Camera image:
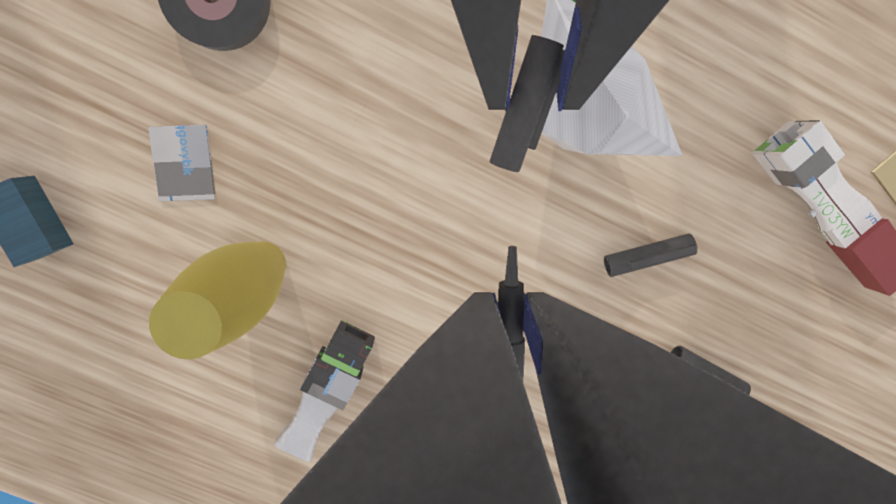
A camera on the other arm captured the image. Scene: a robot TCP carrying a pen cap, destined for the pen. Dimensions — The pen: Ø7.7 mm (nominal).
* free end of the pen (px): (512, 246)
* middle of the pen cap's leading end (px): (504, 167)
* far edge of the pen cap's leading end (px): (504, 165)
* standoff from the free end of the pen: 15.9 mm
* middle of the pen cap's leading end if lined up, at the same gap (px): (514, 187)
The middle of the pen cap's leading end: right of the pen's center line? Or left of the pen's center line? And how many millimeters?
3.1 mm left
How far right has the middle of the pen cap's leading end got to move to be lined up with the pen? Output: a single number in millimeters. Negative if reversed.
3.1
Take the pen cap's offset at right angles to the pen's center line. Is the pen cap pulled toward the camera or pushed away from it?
pushed
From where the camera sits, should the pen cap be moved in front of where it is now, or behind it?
in front
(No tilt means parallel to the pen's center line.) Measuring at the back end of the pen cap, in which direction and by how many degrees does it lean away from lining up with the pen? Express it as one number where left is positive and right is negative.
-17°
